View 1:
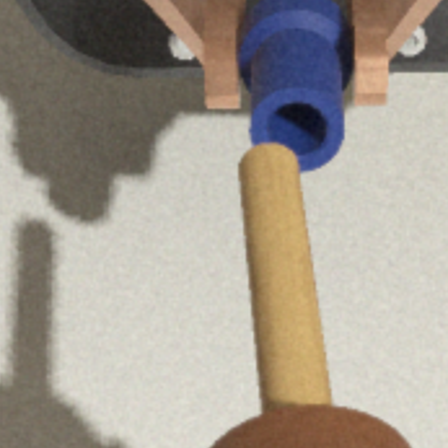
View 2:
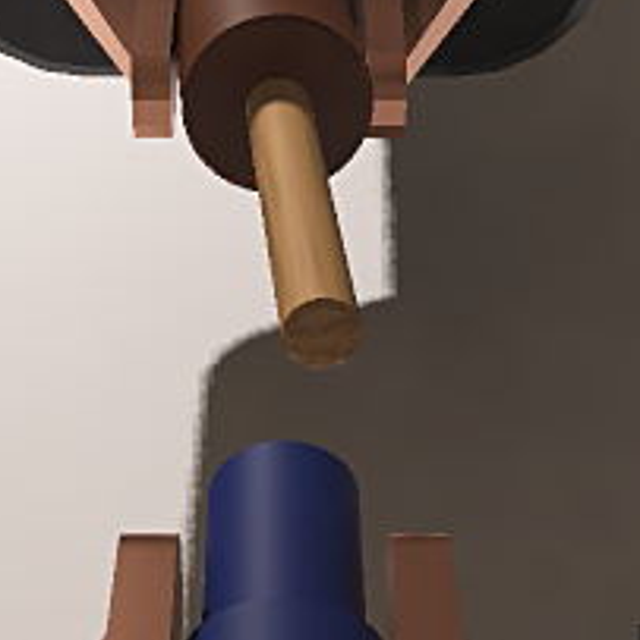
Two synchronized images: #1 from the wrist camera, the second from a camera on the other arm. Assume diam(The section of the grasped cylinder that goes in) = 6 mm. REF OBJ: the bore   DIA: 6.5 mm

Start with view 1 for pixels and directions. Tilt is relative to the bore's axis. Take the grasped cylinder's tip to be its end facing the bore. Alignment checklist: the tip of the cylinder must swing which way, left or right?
right
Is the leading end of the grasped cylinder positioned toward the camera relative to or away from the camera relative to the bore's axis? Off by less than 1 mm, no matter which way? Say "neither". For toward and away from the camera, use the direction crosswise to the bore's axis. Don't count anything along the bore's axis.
Toward
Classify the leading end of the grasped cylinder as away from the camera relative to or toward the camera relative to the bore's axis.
Toward
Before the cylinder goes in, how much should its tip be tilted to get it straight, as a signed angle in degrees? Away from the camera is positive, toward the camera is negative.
+5.9°
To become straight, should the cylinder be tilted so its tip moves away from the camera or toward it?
It should be tilted so its tip moves away from the camera.
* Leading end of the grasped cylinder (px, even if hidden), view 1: (267, 164)
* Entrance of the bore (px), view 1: (297, 131)
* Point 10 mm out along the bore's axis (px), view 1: (297, 177)
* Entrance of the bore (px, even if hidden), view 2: (283, 498)
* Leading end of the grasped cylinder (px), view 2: (323, 338)
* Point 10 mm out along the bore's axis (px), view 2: (283, 408)
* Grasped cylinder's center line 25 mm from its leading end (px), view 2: (294, 191)
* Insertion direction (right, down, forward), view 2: [0.00, 0.62, -0.79]
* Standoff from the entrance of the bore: 14 mm
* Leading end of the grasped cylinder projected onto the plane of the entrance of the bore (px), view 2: (327, 458)
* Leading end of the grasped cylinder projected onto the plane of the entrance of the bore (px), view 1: (269, 101)
